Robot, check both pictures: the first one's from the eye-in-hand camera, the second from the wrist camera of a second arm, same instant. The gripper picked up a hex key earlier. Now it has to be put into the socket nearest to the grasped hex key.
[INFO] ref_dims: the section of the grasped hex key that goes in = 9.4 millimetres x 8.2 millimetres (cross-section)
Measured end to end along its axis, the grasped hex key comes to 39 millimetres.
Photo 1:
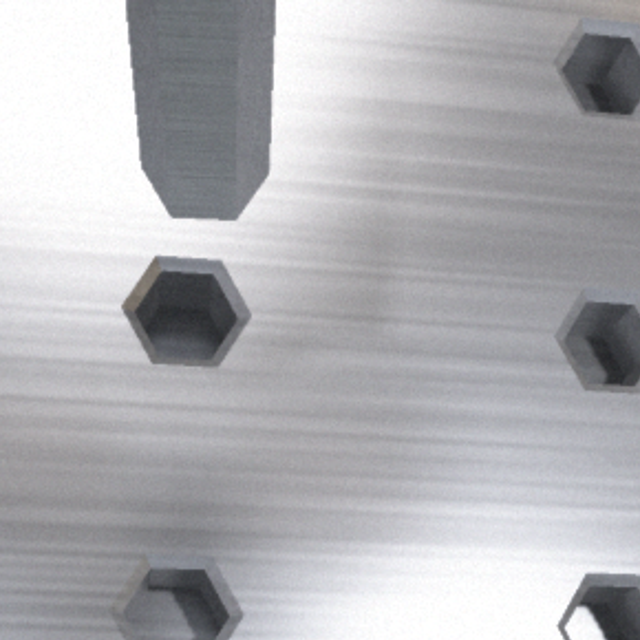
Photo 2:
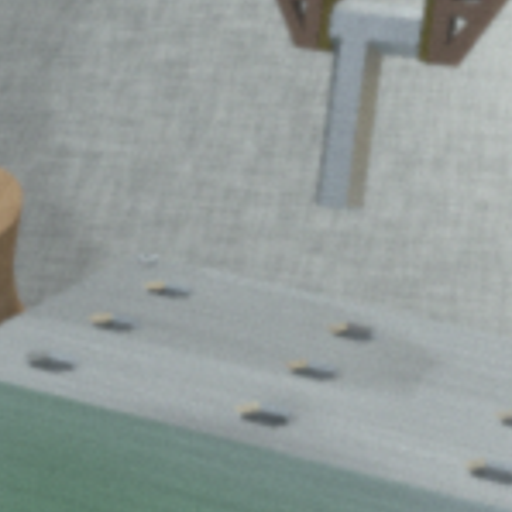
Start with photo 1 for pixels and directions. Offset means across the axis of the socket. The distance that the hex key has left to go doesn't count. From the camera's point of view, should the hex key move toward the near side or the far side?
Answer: Toward the far side.
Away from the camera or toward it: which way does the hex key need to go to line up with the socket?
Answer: away
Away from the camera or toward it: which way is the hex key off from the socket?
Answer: toward
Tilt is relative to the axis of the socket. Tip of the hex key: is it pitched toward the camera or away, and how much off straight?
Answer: Toward, 8.8°
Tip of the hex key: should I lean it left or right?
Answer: Left.
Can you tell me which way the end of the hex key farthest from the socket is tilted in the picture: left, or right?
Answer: Left
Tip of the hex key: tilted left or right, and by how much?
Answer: Right by 4.9°
